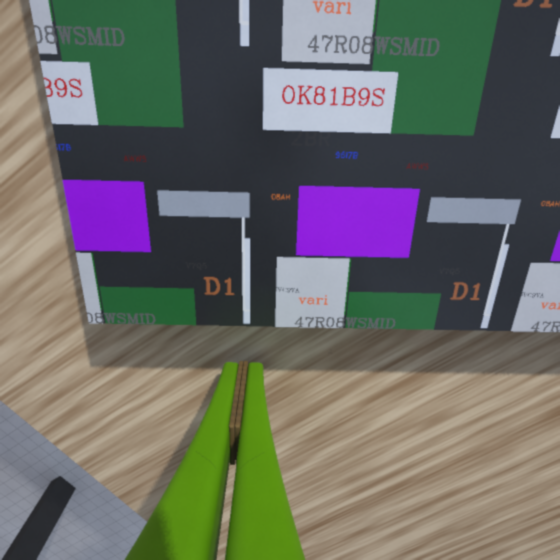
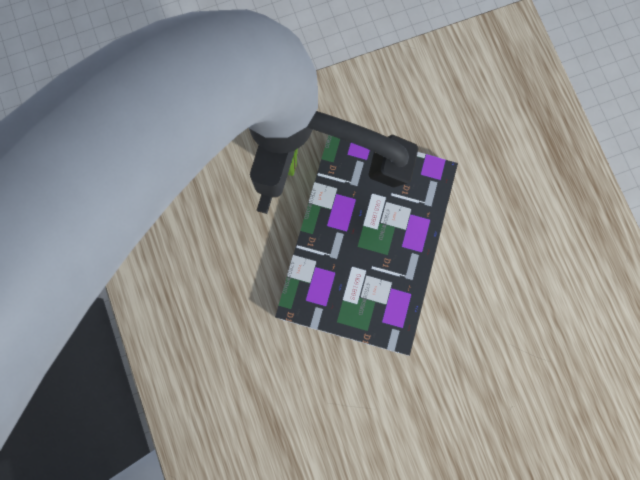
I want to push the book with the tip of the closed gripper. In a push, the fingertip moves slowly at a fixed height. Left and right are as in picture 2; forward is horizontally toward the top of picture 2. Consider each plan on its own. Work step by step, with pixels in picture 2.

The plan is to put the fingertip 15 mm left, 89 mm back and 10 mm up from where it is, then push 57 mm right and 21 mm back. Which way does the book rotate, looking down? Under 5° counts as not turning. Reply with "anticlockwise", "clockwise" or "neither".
Center of mass: (367, 240)
Path: (271, 255) to (331, 278)
Looking along the push, its line passes 47 mm right of the center of mass.
Pushing on the right turns it counterclockwise.
Answer: anticlockwise

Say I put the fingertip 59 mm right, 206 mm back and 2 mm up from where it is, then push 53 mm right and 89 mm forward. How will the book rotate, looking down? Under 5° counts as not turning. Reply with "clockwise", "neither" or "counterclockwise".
Center of mass: (367, 240)
Path: (350, 383) to (405, 286)
Looking along the push, its line passes 52 mm right of the center of mass.
Pushing on the right turns it counterclockwise.
Answer: counterclockwise

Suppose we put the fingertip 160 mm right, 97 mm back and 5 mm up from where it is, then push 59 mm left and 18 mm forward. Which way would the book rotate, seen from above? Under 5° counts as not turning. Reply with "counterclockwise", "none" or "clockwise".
Center of mass: (367, 240)
Path: (456, 265) to (393, 246)
Looking along the push, its line passes 1 mm right of the center of mass.
That leaves almost no lever to turn it.
Answer: none

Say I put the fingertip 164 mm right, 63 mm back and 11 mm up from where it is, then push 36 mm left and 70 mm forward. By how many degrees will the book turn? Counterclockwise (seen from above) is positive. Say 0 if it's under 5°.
Center of mass: (367, 240)
Path: (460, 228) to (419, 157)
Looking along the push, its line passes 82 mm right of the center of mass.
Pushing on the right turns it counterclockwise.
Answer: 20

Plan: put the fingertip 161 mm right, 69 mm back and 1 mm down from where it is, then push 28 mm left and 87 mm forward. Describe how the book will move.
Center of mass: (367, 240)
Path: (454, 237) to (423, 150)
Looking along the push, its line passes 82 mm right of the center of mass.
Pushing on the right turns it counterclockwise.
Answer: It slides, and turns counterclockwise by about 15° (seen from above).

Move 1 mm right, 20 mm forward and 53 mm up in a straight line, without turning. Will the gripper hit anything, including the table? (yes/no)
Path of the gripper's tip: (288, 167) to (286, 129)
Height above the table: 6 mm to 59 mm
Nothing is in the way.
Answer: no

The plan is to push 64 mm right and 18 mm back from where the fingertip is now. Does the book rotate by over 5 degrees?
Center of mass: (367, 240)
Path: (288, 167) to (353, 185)
Looking along the push, its line passes 49 mm left of the center of mass.
Pushing on the left turns it clockwise.
Answer: Yes

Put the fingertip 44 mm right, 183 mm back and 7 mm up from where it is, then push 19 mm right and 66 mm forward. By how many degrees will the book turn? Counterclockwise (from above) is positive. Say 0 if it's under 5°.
Center of mass: (367, 240)
Path: (333, 358) to (353, 286)
Looking along the push, its line passes 2 mm left of the center of mass.
That leaves almost no lever to turn it.
Answer: 0
